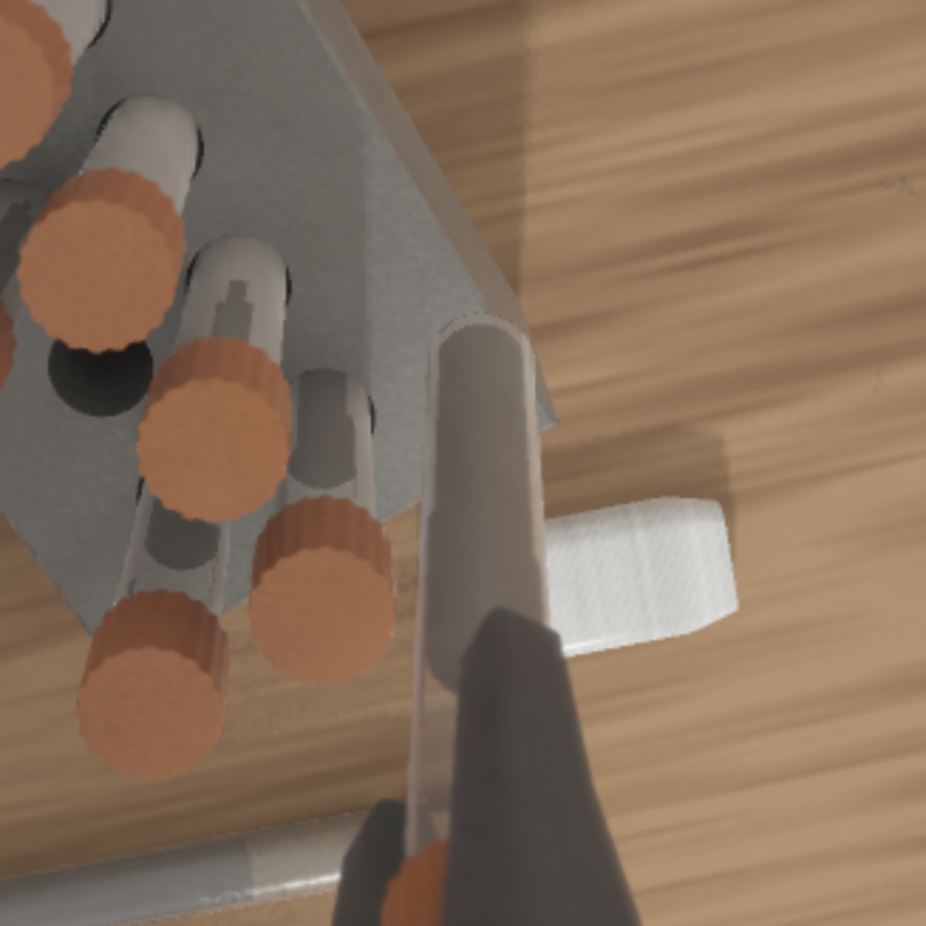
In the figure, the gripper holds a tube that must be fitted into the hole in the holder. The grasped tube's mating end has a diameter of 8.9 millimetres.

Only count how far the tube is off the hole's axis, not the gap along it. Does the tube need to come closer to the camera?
No.
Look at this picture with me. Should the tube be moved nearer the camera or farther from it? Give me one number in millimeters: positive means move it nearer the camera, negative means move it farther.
-10 mm
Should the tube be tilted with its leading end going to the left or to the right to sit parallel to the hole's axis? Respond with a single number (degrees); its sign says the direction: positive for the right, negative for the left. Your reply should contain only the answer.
-3
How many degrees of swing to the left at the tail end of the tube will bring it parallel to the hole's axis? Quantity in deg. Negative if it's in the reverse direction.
-3
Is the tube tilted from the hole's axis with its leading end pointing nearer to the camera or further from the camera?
nearer
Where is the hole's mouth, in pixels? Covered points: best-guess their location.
(100, 367)
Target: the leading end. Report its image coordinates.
(480, 357)
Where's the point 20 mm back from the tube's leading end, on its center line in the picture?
(481, 462)
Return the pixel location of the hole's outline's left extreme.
(47, 363)
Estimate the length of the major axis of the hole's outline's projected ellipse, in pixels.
106
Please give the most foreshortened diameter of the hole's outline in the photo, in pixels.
99
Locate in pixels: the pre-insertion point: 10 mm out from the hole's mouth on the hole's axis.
(89, 399)
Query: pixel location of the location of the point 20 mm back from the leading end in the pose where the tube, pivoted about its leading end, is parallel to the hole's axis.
(498, 432)
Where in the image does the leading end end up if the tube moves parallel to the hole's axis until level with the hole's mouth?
(464, 290)
